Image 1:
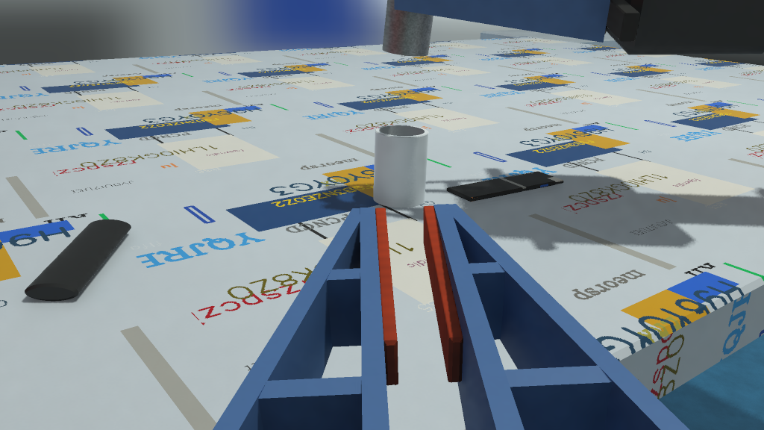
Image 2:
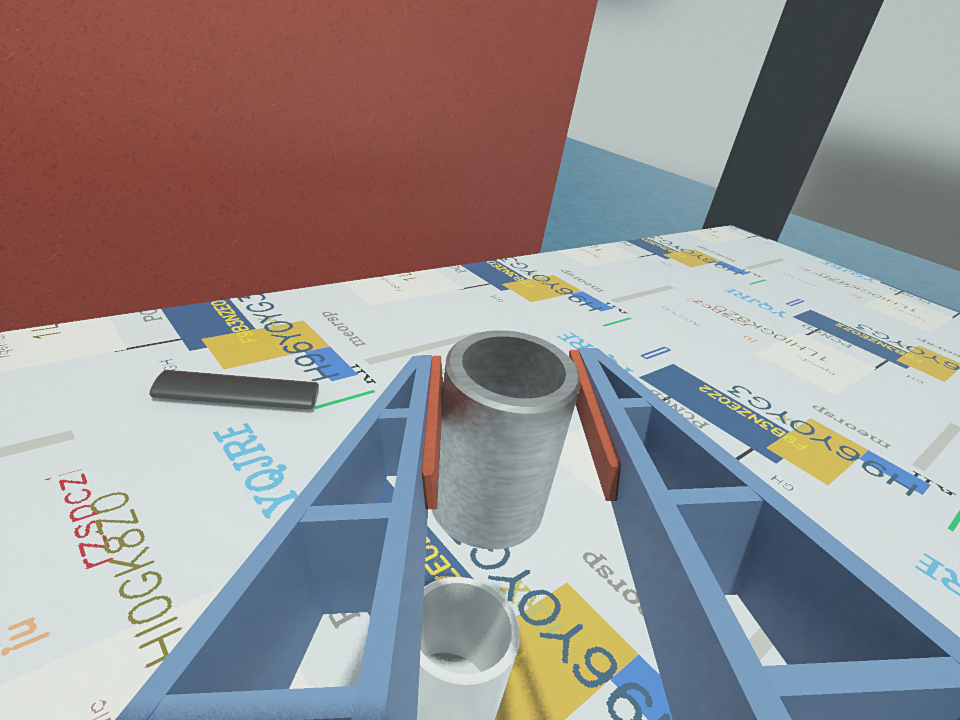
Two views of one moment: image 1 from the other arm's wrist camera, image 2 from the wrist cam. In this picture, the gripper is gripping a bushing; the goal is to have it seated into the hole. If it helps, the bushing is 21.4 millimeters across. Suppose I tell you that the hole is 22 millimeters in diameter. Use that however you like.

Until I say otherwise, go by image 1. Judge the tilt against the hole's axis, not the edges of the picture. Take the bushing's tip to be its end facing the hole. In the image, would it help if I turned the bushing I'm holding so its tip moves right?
Yes
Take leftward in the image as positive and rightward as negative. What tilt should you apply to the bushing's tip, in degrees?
-4°
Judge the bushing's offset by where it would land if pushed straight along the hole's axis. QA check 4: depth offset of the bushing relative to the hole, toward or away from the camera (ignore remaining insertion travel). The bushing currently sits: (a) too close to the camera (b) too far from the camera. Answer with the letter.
a
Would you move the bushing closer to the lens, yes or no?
No
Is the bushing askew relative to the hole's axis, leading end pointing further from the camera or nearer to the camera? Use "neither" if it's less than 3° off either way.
neither
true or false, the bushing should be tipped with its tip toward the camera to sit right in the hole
true
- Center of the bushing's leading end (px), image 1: [405, 51]
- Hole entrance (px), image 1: [401, 130]
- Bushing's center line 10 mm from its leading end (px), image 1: [407, 29]
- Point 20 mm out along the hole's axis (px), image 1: [403, 89]
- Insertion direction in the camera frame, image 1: [-0.03, 0.94, 0.35]
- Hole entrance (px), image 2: [462, 625]
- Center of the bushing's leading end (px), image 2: [486, 501]
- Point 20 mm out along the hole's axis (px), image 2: [477, 563]
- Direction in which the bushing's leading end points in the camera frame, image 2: [-0.13, 0.81, 0.57]
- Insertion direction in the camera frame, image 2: [-0.16, 0.85, 0.50]
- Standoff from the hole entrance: 37.2 mm
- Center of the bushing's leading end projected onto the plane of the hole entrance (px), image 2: [457, 624]
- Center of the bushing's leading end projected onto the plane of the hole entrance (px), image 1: [401, 131]
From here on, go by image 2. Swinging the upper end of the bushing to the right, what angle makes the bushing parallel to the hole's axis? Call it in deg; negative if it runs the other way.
1
